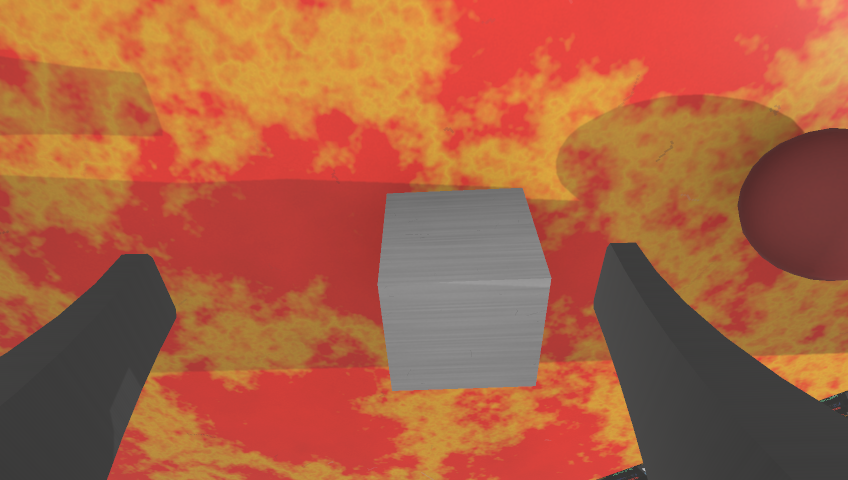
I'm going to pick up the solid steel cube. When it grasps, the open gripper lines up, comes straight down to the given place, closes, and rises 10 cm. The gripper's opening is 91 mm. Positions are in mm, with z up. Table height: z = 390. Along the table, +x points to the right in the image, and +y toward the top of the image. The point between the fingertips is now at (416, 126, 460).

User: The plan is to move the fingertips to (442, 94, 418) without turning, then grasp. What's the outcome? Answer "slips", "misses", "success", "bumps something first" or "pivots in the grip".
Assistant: success

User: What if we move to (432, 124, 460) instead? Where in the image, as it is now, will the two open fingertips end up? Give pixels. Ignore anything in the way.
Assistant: (239, 289) and (670, 279)
